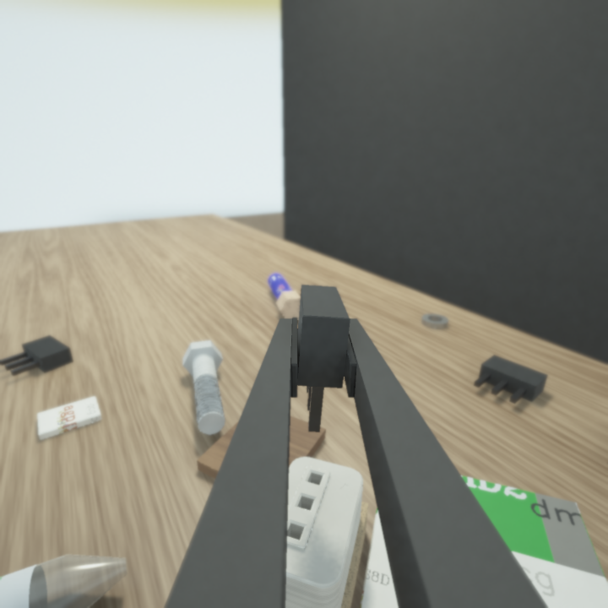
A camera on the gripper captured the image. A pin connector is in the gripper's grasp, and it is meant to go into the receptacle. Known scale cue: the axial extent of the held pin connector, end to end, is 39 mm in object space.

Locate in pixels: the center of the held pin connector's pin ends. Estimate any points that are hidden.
(312, 408)

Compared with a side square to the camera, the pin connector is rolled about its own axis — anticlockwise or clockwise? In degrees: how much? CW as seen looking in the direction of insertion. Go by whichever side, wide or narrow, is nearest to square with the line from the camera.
5.0° anticlockwise

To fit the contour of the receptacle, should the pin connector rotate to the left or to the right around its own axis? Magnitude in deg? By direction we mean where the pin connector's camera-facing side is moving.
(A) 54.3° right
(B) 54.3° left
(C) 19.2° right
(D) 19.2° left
D

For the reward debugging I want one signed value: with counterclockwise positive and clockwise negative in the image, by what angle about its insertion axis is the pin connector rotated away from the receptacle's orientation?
19.2°

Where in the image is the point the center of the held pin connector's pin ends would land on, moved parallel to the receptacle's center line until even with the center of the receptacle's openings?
(311, 490)

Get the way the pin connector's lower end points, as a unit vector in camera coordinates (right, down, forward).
[-0.07, 0.96, 0.27]

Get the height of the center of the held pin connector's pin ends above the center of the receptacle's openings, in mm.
38

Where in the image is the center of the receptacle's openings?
(305, 501)

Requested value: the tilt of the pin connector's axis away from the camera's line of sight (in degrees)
58.9

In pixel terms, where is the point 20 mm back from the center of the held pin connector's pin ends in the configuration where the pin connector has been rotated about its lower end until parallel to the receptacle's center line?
(313, 357)

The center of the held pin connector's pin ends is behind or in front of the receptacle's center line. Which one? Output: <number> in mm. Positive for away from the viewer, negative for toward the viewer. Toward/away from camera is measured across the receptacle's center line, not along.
5

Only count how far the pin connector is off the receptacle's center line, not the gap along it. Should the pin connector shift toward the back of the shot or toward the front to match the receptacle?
Toward the front

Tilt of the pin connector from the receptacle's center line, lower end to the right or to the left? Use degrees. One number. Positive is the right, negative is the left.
-3.7

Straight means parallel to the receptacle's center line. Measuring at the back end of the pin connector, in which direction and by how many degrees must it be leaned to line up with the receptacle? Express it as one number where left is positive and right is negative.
+3.7°

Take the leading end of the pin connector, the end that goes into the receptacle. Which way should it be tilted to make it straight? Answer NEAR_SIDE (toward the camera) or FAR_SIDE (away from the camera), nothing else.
FAR_SIDE

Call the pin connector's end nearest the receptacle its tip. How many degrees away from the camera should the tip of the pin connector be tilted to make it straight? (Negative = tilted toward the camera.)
6.0°
